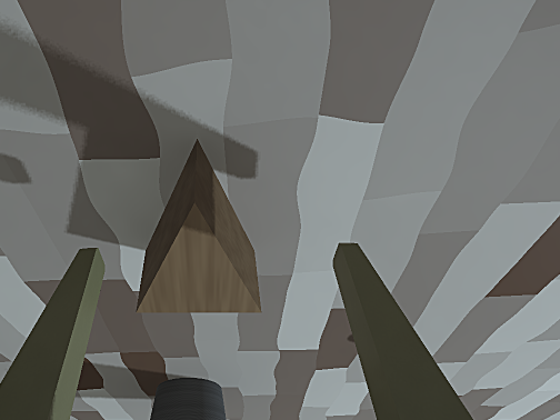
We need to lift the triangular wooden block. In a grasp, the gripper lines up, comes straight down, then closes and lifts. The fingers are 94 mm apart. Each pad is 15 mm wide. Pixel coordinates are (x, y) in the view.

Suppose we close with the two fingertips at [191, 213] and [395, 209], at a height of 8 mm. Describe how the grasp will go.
A finger hits the triangular wooden block on the way in.
